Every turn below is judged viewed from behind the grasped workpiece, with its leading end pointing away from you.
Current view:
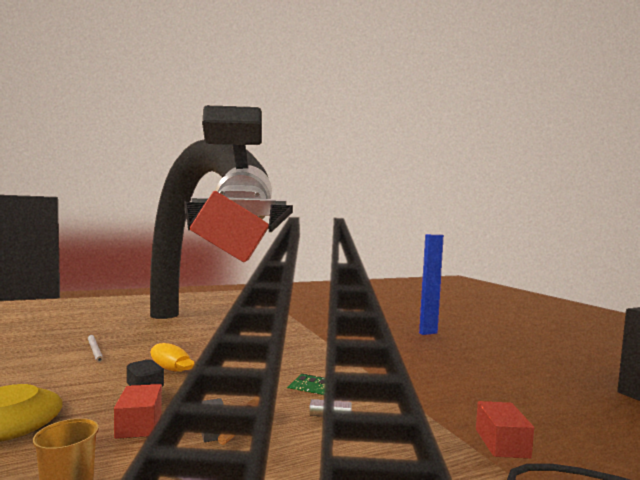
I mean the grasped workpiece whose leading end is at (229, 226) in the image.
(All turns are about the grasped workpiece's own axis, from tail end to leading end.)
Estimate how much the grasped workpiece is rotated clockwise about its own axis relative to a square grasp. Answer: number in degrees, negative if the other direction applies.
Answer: -31
